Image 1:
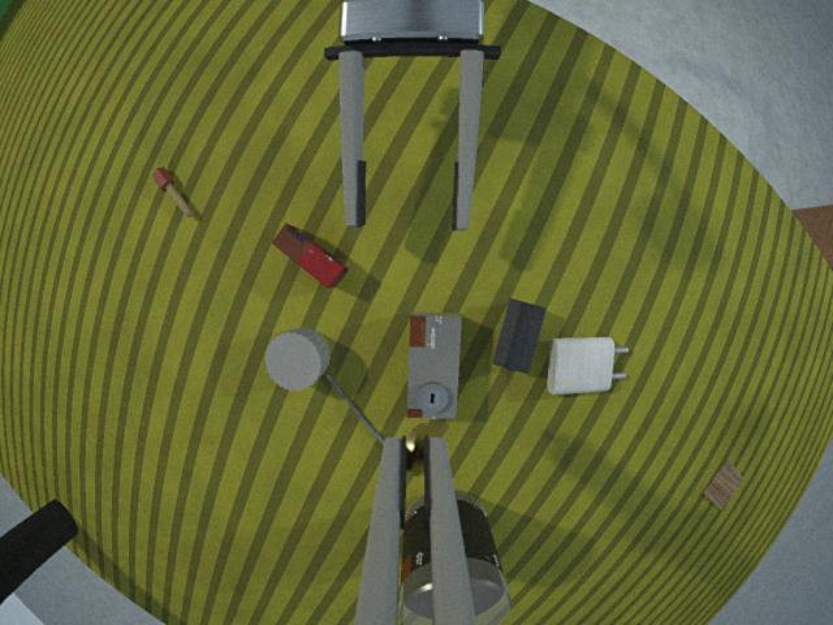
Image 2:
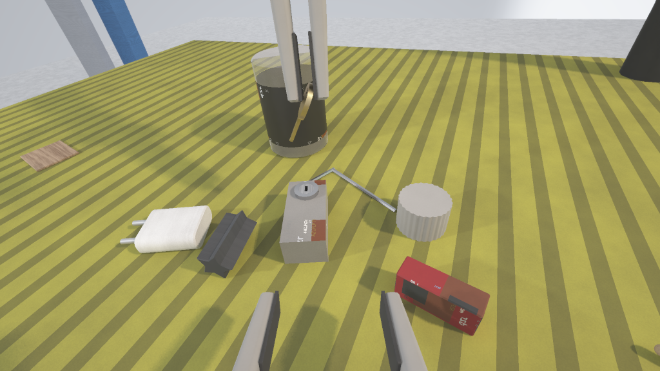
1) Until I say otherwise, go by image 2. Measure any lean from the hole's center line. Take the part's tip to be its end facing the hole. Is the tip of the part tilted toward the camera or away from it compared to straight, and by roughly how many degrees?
Away from the camera, 6.0°
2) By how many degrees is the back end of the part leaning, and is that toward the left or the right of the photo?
25.7°, toward the right.
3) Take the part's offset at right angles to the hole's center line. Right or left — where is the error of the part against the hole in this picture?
Left
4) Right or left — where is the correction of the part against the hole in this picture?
Right
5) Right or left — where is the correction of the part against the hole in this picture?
Right
